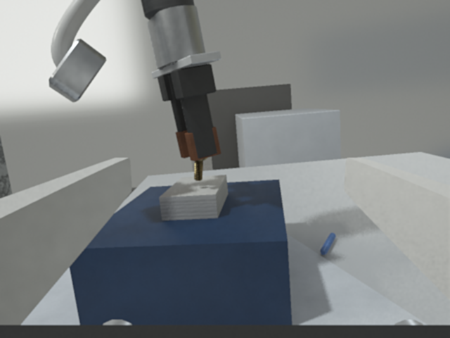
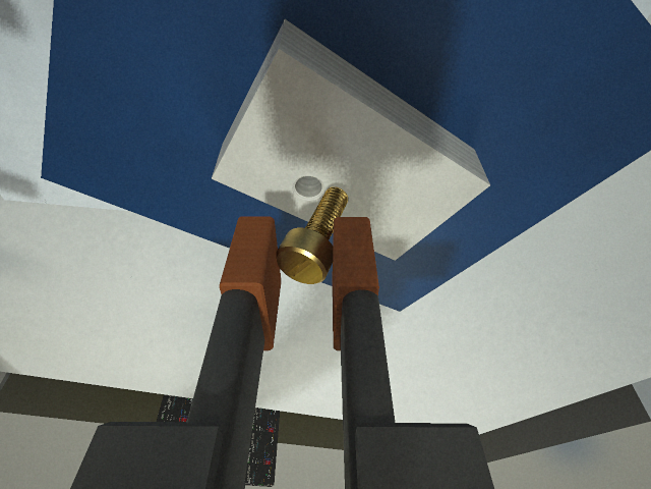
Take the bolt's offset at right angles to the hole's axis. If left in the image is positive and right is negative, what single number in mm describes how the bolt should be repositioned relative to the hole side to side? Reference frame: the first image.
-6 mm
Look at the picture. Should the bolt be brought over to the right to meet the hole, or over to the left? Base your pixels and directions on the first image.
right
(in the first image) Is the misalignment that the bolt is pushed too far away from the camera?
Yes
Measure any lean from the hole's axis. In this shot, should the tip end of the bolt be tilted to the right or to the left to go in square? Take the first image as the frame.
It should be tilted to the right.
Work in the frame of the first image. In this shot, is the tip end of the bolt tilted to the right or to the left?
It's tilted to the left.
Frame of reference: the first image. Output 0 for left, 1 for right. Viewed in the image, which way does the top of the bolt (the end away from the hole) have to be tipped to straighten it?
0
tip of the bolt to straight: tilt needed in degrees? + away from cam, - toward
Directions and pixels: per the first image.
-19°
